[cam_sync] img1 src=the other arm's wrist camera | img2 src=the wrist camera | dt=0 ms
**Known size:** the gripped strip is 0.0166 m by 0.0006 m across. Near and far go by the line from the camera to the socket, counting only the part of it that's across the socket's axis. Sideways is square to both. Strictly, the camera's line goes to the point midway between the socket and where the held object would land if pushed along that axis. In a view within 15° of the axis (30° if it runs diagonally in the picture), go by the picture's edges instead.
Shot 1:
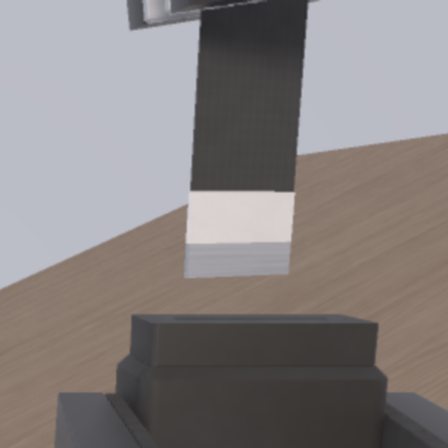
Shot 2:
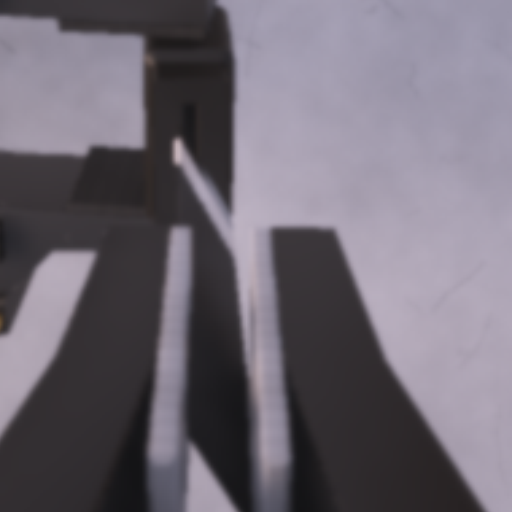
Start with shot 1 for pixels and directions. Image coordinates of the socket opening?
[250, 318]

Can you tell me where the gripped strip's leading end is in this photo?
[237, 275]

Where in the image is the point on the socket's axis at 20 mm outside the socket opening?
[262, 148]

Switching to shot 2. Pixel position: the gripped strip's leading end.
[203, 172]

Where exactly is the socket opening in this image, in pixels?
[190, 161]

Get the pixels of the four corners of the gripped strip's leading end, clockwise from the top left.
[175, 126], [178, 125], [231, 216], [227, 217]

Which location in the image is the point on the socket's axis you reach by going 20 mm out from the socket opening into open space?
[195, 244]

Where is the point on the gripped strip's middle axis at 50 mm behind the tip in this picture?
[224, 445]

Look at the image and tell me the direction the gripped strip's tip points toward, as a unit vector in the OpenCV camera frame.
[-0.03, -0.39, 0.92]

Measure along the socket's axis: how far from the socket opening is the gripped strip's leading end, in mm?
5 mm

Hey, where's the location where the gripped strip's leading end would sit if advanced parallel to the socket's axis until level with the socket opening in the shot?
[202, 153]

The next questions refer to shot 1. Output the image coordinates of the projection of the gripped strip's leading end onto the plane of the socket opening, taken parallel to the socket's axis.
[234, 317]

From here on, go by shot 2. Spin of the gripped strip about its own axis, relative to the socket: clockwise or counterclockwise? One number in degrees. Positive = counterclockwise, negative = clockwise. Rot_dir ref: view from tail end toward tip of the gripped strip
+26

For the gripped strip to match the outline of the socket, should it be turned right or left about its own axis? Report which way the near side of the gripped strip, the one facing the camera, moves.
Right

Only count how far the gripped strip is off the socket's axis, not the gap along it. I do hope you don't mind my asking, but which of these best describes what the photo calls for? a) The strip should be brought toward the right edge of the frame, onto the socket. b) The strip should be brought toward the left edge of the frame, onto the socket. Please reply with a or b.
b

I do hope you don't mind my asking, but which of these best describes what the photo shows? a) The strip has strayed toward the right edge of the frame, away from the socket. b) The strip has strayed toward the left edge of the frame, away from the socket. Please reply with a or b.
a

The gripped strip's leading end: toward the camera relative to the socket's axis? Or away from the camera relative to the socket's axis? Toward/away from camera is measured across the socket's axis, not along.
Toward

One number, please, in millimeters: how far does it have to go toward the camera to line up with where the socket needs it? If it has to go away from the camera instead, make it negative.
-1 mm

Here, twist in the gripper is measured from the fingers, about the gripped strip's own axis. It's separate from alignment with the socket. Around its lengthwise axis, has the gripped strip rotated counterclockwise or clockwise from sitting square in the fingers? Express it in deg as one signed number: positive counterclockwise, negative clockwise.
+26

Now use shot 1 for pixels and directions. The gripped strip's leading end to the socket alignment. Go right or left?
Right

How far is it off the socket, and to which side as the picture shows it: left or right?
2 mm to the left
